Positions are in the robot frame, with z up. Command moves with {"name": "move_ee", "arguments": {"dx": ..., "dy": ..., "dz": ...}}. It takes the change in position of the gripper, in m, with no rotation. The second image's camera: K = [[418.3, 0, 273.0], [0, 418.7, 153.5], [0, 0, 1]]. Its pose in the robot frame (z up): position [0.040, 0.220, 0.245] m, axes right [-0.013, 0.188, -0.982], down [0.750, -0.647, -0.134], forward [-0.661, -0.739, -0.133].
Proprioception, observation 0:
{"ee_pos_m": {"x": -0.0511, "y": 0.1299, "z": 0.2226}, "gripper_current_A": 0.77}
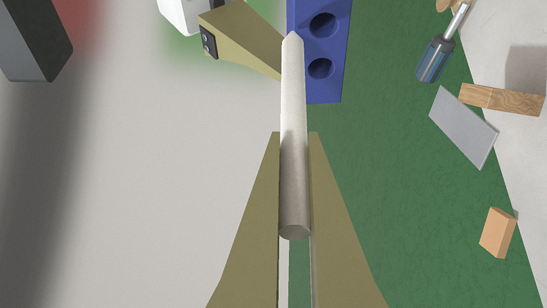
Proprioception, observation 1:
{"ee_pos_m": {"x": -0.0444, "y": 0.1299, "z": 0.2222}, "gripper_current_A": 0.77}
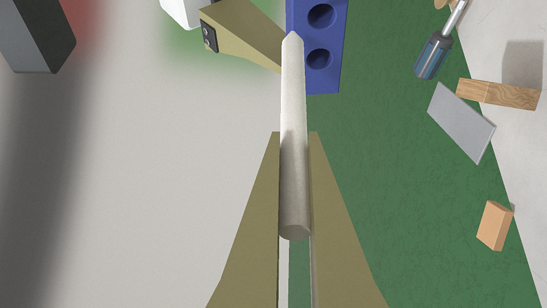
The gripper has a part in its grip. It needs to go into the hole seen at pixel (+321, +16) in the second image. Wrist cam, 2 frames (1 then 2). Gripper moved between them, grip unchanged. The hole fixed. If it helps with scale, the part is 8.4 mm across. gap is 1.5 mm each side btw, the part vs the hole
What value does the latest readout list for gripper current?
0.77 A

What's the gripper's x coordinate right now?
-0.0444 m

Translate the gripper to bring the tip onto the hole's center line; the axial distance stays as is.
{"name": "move_ee", "arguments": {"dx": -0.0007, "dy": 0.0038, "dz": -0.0121}}

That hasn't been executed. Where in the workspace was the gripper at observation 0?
{"x": -0.0511, "y": 0.1299, "z": 0.2226}
